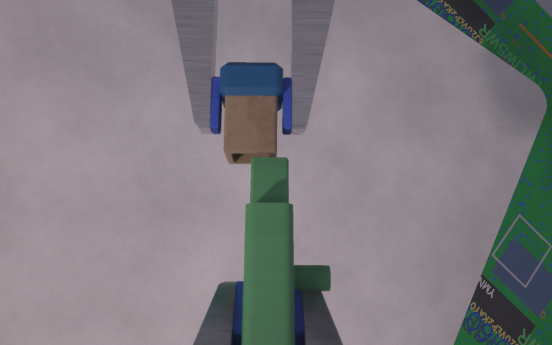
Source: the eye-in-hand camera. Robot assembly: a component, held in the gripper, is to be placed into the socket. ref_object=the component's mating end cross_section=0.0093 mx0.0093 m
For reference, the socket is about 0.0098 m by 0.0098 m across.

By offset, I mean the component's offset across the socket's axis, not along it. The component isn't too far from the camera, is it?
No, it isn't.
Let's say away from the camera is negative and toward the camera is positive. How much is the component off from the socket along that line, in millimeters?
+2.4 mm
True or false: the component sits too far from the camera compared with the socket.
False
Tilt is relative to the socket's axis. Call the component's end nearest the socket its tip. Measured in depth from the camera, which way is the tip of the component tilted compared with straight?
Away from the camera
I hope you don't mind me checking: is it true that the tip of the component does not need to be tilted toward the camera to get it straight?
No
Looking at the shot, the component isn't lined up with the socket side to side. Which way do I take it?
Left
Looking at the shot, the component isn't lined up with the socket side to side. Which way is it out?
Right
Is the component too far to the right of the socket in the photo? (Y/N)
Y
